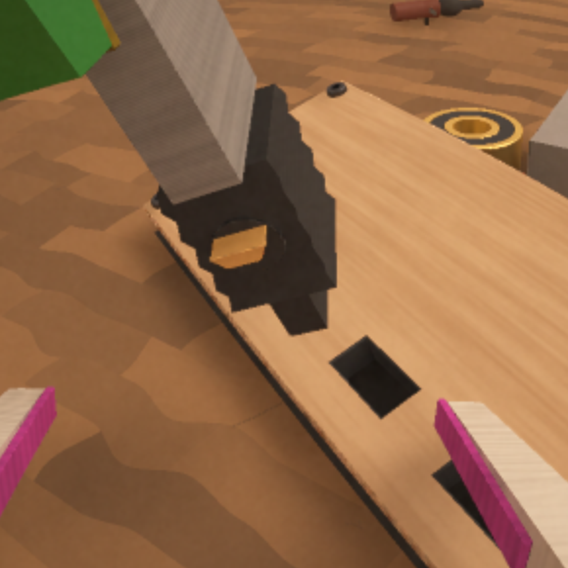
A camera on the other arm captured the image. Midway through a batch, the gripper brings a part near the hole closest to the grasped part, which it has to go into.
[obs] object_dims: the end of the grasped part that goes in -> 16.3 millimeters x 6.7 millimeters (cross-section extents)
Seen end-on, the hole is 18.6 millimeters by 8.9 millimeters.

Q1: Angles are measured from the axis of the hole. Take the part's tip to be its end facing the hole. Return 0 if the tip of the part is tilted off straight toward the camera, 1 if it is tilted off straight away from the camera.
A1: 1
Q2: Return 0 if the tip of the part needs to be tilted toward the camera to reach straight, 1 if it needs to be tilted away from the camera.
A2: 0
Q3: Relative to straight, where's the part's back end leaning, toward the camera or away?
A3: It's leaning toward the camera.
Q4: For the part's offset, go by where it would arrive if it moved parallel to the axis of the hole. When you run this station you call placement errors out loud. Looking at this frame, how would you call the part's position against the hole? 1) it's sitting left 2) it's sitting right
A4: 1
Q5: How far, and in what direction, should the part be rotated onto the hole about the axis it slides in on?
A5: 33 degrees counterclockwise
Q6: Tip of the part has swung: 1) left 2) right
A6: 2
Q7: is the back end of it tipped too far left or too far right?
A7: left
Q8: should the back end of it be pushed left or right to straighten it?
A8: right
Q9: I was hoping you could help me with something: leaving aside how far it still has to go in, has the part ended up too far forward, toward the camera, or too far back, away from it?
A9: back
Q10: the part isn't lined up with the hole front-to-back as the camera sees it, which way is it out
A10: back, away from the camera
